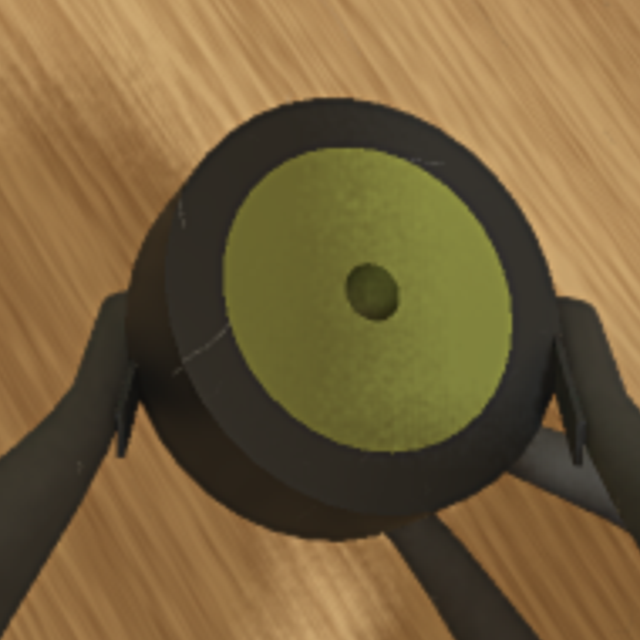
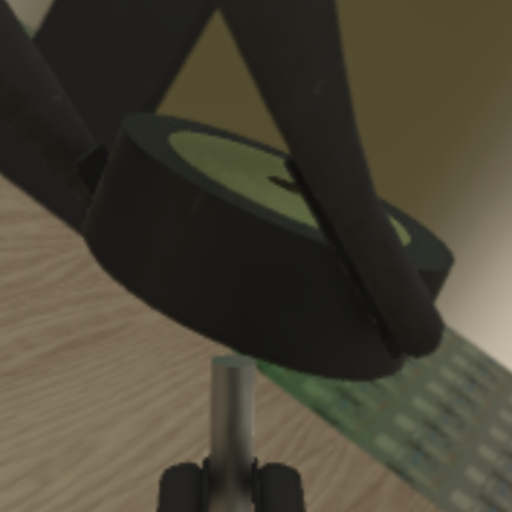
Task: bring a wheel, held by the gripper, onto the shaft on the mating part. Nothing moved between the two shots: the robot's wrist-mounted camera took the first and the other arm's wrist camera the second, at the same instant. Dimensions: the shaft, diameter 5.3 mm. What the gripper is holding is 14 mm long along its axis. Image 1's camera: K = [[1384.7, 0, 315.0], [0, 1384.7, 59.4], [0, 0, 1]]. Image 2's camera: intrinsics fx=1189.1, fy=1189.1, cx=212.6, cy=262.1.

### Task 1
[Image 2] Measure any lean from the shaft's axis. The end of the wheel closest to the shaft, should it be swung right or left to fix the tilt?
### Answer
It should be swung right.
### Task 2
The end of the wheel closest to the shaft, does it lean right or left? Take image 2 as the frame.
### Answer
It leans left.
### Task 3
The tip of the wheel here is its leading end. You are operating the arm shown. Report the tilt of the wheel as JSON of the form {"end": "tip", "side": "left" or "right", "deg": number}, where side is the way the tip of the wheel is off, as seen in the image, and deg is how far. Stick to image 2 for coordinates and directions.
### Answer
{"end": "tip", "side": "left", "deg": 21}
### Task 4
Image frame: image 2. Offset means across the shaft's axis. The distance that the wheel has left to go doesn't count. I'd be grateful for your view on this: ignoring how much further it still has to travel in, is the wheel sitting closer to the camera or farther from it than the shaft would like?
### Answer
closer
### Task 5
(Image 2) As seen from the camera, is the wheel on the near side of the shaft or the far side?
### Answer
near
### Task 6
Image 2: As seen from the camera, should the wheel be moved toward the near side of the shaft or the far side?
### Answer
far
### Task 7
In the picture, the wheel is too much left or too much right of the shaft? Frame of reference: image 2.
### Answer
Too much right
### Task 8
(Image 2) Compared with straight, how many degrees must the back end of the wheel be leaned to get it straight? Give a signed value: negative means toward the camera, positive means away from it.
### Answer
+5°
